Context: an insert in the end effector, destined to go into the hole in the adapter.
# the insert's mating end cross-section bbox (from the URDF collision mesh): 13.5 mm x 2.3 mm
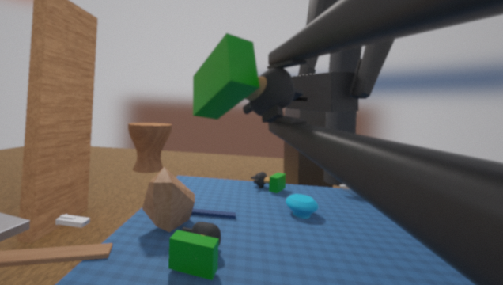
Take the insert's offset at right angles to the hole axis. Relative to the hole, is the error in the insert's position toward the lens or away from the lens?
Toward the lens

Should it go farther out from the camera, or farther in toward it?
Farther out from the camera, 27.2 mm.

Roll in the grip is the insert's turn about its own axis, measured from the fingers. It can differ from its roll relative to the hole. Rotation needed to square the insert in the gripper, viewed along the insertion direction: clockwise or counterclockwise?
Clockwise

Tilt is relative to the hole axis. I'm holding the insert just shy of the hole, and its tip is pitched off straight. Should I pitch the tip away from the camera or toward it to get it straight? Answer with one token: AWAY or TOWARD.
TOWARD

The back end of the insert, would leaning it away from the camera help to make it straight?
Yes

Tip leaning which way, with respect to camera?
Away from the camera.

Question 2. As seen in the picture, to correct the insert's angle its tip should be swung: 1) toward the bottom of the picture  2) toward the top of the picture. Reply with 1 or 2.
2

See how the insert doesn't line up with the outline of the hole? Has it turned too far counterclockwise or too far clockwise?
counterclockwise

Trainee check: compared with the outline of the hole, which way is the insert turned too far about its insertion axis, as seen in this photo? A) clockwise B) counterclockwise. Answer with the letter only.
B

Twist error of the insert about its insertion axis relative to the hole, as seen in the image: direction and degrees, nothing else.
counterclockwise 27°
